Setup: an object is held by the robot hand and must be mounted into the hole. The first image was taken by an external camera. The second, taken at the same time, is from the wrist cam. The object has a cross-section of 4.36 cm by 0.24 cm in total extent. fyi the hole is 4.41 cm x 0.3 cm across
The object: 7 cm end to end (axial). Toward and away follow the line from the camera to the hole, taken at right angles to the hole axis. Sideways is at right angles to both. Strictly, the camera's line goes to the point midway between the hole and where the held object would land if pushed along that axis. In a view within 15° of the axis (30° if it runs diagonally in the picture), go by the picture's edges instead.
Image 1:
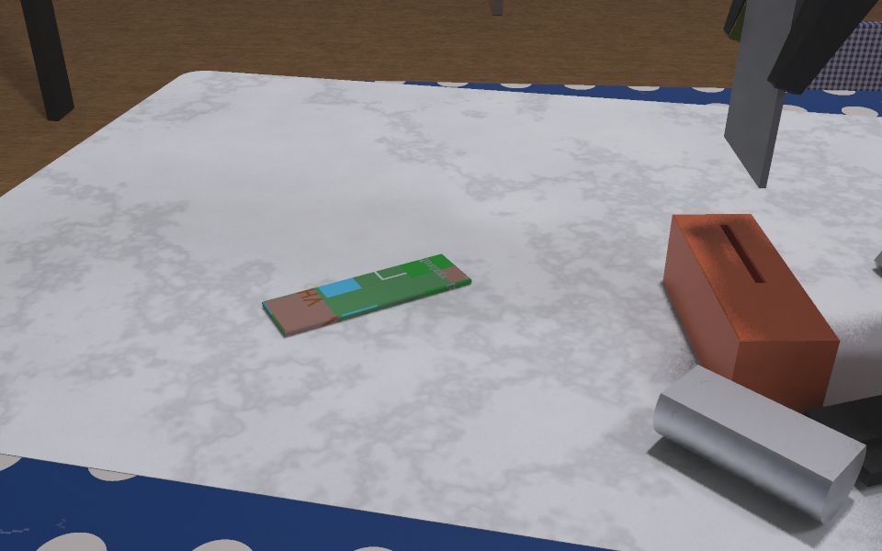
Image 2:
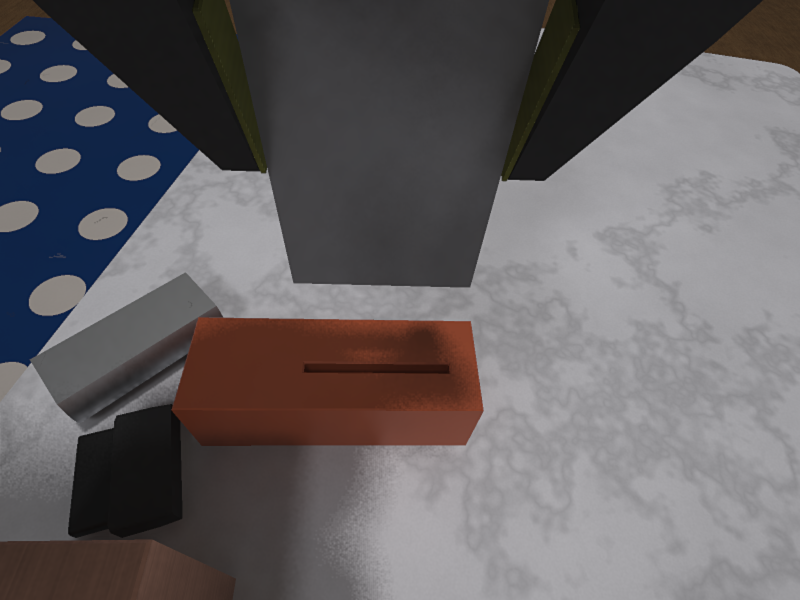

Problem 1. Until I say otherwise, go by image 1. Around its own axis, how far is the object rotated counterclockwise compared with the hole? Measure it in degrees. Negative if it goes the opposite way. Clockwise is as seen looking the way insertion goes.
-1
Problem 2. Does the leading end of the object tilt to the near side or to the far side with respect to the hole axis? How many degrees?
Far side, 1°
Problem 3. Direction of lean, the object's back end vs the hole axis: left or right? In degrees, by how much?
0°
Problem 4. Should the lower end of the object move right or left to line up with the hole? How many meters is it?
Right, 0.005 m
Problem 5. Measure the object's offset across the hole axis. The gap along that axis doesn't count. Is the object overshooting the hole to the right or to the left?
left
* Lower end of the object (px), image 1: (743, 161)
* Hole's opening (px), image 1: (741, 251)
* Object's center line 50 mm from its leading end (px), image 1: (770, 16)
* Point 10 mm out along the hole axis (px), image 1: (745, 226)
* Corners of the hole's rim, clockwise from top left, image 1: (720, 223), (727, 223), (764, 281), (756, 281)
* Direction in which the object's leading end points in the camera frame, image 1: [0.00, 0.86, 0.52]
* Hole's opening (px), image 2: (377, 367)
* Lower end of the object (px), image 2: (382, 282)
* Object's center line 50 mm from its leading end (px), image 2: (387, 86)
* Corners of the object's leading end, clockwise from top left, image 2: (294, 276), (469, 280), (470, 288), (293, 283)
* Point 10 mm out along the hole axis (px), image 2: (378, 350)
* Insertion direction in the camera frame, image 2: [-0.06, 0.60, 0.80]
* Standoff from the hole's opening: 0.035 m
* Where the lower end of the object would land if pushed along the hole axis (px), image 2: (378, 353)
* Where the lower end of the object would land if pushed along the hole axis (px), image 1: (727, 250)
